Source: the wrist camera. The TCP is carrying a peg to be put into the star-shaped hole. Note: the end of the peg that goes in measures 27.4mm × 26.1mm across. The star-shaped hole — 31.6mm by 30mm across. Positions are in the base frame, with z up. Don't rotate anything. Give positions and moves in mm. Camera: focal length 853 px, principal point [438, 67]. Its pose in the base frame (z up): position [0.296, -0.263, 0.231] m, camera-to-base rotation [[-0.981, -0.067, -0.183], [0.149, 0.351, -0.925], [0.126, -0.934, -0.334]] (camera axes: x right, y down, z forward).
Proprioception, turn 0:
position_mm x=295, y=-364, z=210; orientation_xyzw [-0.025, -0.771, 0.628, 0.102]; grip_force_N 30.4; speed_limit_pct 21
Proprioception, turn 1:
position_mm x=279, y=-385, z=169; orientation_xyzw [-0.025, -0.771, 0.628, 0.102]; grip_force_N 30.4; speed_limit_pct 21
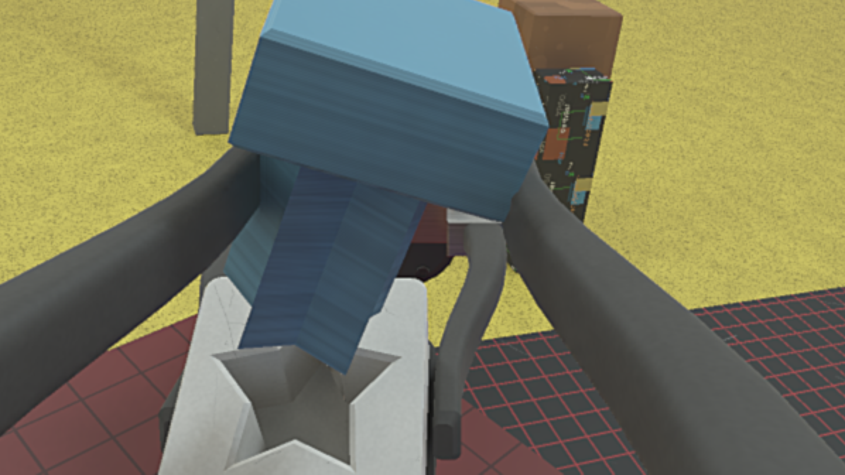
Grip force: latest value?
30.4 N
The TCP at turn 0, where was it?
x=295, y=-364, z=210
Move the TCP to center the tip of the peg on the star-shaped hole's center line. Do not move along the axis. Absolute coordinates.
x=281, y=-383, z=168
